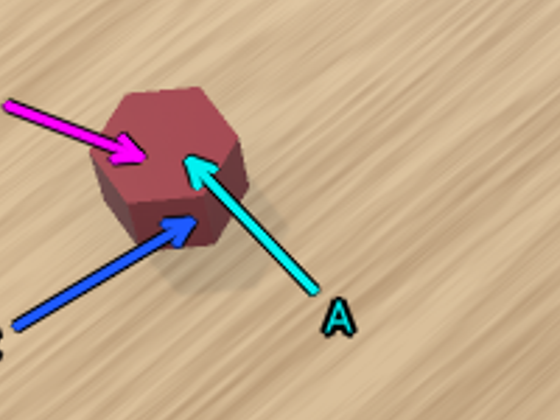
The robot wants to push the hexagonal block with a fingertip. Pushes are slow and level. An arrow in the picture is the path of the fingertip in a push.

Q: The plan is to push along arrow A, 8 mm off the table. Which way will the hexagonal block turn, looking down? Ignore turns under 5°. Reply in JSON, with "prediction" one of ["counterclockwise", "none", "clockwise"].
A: {"prediction": "counterclockwise"}
